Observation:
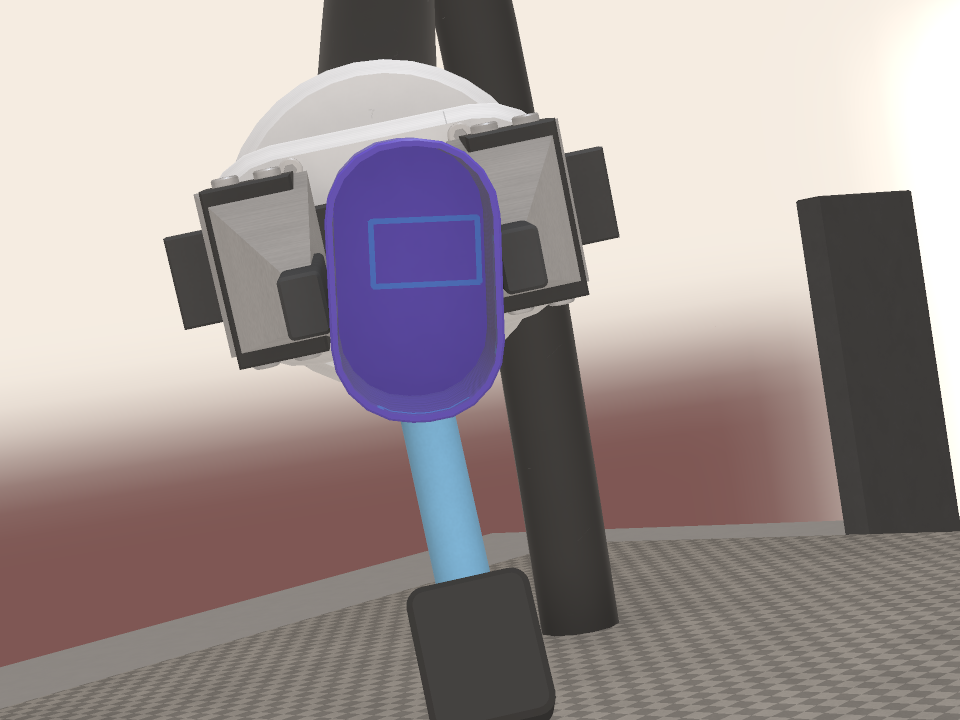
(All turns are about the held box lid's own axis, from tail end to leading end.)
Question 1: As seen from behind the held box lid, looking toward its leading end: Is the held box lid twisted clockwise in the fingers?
No
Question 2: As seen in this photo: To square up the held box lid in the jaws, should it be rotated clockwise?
No
